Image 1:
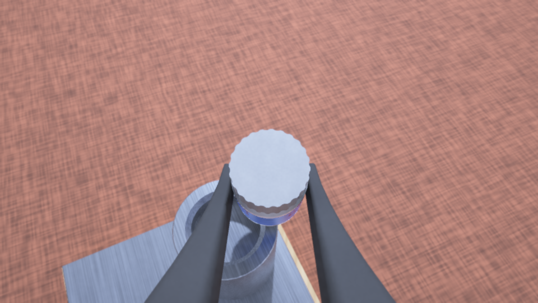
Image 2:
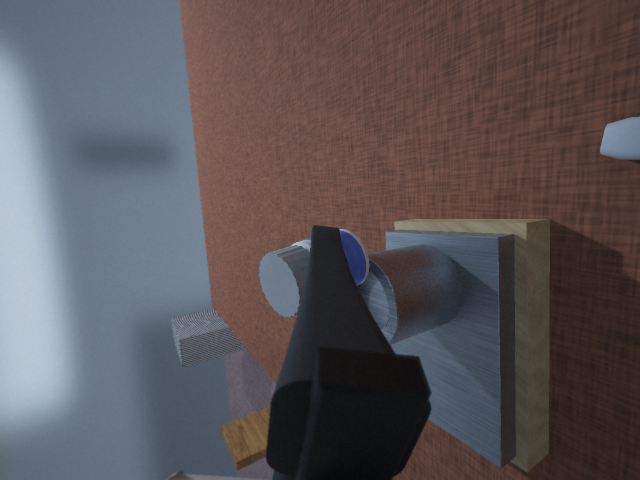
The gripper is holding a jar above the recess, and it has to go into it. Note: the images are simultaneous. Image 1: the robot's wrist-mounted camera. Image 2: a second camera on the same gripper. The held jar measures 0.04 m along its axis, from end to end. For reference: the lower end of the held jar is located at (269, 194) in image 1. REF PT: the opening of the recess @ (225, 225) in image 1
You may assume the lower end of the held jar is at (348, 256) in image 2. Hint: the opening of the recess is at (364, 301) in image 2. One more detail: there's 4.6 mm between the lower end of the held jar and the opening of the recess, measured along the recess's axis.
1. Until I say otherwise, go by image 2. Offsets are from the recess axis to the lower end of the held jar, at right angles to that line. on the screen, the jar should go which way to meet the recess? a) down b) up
a

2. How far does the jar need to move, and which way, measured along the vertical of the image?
21.3 mm toward the bottom

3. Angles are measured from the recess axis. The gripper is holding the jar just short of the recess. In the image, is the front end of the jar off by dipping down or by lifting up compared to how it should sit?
up

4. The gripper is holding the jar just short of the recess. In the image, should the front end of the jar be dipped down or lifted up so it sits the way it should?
down

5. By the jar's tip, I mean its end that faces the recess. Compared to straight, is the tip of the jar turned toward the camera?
No

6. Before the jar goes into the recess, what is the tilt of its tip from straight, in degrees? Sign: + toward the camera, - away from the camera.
-9°
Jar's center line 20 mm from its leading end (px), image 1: (269, 182)
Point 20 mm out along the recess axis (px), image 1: (220, 205)
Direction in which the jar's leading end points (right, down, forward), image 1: [0.00, 0.32, 0.95]
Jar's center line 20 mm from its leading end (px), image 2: (316, 269)
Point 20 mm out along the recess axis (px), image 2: (327, 311)
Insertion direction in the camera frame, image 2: [0.86, -0.12, 0.50]
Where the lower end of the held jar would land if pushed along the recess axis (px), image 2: (356, 255)
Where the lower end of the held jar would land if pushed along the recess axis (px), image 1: (269, 198)

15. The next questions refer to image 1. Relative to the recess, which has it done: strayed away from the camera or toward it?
away

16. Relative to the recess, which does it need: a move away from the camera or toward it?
toward

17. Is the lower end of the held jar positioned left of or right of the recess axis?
Right

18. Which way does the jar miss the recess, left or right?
right
